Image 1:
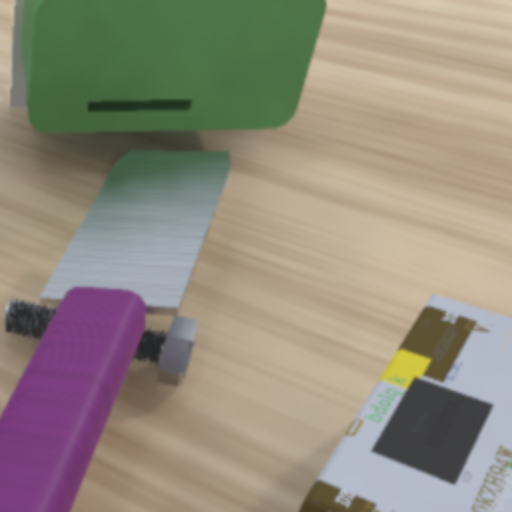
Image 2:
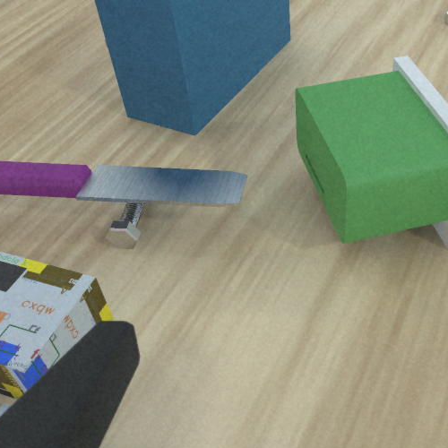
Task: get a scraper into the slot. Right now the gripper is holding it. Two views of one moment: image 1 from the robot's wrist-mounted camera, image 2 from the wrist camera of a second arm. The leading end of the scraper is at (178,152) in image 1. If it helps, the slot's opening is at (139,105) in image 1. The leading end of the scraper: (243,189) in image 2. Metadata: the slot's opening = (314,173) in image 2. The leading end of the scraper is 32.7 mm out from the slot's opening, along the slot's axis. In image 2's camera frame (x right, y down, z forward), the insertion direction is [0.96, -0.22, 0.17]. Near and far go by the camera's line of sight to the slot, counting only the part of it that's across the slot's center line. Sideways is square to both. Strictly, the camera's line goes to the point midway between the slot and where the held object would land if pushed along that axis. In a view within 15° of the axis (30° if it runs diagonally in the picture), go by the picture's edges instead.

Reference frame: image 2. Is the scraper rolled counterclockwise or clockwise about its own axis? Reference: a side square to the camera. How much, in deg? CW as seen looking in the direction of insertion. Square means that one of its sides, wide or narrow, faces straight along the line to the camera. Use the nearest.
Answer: clockwise, 32 degrees

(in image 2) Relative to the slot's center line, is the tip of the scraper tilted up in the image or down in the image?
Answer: down

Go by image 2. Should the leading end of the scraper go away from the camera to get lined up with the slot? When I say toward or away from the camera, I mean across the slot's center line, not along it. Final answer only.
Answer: yes

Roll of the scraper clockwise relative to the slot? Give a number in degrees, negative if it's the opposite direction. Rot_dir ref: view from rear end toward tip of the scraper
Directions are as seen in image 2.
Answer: -8

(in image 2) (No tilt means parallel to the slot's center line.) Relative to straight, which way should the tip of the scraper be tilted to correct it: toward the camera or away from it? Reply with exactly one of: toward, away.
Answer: away

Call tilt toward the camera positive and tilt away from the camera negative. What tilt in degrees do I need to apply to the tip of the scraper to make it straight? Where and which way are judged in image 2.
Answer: -16°

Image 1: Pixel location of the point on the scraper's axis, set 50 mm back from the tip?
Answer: (128,259)

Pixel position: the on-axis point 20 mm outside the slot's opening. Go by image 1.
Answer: (150,140)

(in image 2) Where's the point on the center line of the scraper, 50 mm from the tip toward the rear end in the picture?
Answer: (127,183)

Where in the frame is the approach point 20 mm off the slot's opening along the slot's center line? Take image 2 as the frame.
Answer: (270,182)

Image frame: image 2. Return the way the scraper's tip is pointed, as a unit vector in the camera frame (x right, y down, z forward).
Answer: [1.00, 0.06, -0.06]

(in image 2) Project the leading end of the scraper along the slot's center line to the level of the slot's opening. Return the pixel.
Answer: (317,174)

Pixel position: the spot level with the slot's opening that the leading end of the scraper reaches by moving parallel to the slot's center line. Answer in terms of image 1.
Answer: (157,94)

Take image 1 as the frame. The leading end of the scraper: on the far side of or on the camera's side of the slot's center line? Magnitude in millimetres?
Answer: camera's side, 0.7 mm

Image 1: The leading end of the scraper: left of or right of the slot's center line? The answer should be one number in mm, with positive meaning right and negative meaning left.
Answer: 5.2
